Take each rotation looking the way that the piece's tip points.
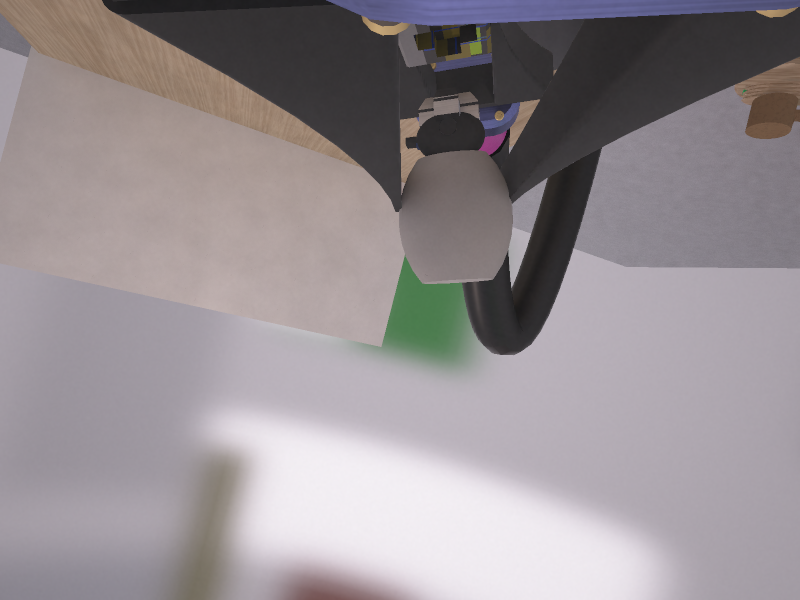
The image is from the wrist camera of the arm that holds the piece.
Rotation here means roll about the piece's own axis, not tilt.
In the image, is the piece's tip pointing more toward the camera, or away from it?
away
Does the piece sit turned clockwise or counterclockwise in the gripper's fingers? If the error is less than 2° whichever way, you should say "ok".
counterclockwise
